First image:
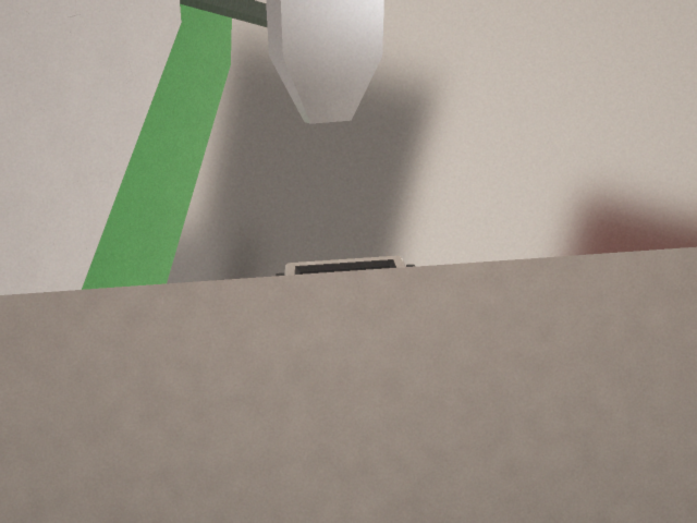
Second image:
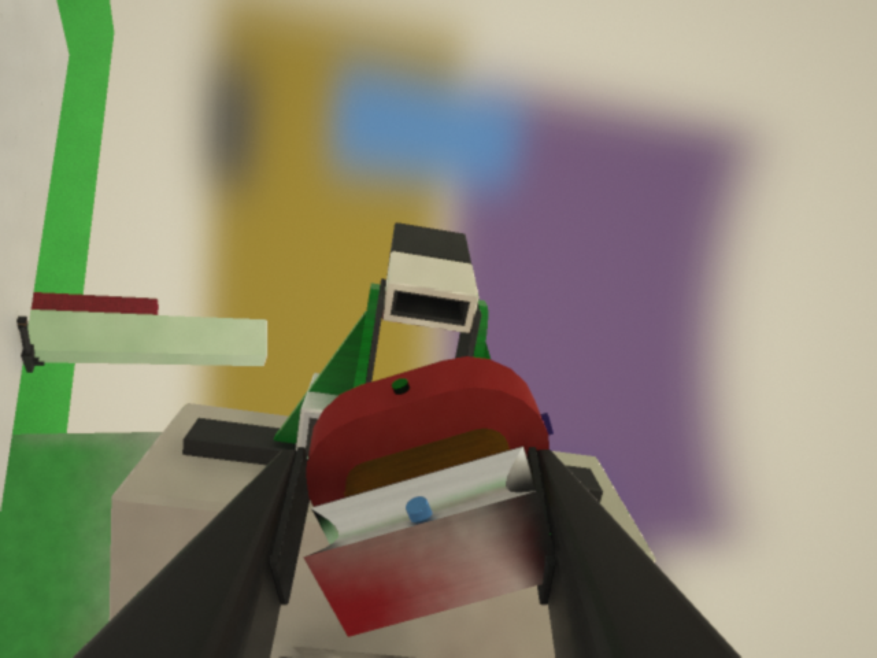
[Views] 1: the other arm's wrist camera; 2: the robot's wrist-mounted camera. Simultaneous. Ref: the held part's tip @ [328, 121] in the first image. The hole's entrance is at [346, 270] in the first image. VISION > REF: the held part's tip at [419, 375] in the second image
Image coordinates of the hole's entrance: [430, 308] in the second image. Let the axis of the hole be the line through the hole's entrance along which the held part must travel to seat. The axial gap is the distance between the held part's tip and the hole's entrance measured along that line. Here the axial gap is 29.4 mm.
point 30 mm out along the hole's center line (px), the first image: [339, 114]
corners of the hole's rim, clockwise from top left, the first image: [299, 267], [389, 261], [393, 273], [299, 279]
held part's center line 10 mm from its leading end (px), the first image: [327, 56]
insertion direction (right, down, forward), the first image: [0.03, 0.91, 0.42]
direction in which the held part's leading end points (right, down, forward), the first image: [-0.01, 0.92, 0.40]
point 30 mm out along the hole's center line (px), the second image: [432, 366]
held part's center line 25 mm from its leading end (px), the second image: [425, 443]
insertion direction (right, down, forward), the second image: [-0.03, -0.45, 0.89]
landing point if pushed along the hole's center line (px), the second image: [419, 318]
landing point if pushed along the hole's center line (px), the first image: [336, 278]
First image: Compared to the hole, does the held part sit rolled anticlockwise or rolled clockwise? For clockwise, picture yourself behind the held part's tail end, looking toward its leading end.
anticlockwise
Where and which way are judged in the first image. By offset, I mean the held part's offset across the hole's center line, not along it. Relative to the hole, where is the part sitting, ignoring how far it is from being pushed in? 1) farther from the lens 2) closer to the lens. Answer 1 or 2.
2
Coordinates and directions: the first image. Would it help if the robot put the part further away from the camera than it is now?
Yes
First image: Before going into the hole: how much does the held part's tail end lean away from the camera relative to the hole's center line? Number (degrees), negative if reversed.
1
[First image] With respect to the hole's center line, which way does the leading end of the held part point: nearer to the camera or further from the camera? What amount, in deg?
1° nearer
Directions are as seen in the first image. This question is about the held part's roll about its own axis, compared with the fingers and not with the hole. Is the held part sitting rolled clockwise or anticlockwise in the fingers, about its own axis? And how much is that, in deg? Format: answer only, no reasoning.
17° anticlockwise
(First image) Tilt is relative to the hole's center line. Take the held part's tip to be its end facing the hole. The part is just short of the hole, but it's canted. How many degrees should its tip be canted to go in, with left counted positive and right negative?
-2°
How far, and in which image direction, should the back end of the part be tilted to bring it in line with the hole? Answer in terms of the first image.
2° to the left
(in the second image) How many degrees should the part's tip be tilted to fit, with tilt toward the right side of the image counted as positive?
3°
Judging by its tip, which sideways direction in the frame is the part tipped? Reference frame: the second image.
Left
